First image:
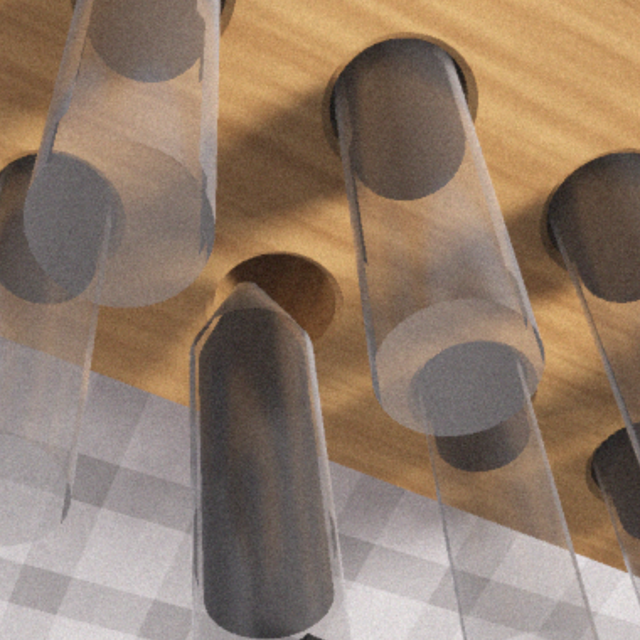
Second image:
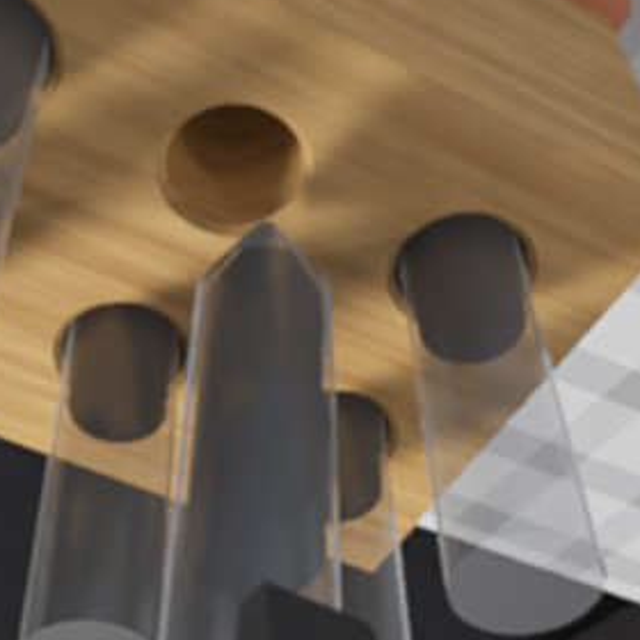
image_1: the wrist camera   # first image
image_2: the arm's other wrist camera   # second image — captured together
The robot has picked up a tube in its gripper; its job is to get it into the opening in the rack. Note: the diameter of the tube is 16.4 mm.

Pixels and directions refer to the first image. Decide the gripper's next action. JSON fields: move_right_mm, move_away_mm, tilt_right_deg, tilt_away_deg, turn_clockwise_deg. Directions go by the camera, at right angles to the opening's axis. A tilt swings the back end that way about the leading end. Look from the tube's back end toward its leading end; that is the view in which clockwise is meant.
{"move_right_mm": 4.0, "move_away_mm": 6.3, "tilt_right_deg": -2, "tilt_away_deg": -1, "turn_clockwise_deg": 0}
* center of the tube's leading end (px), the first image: [246, 294]
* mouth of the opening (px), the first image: [275, 310]
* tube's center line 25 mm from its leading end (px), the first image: [255, 410]
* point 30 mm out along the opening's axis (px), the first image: [280, 444]
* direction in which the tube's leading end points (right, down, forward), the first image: [-0.05, -0.70, 0.71]
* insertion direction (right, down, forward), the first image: [-0.01, -0.68, 0.73]
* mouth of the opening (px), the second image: [234, 171]
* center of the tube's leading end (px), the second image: [266, 234]
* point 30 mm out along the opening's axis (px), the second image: [233, 315]
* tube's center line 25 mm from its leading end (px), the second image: [261, 355]
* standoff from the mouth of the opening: 5.0 mm
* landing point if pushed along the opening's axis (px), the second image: [266, 212]
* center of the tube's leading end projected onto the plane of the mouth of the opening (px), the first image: [246, 274]
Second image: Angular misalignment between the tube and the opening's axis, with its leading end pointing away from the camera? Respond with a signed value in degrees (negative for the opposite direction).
+1.2
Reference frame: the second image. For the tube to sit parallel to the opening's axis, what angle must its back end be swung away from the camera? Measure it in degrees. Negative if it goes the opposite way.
+1.2
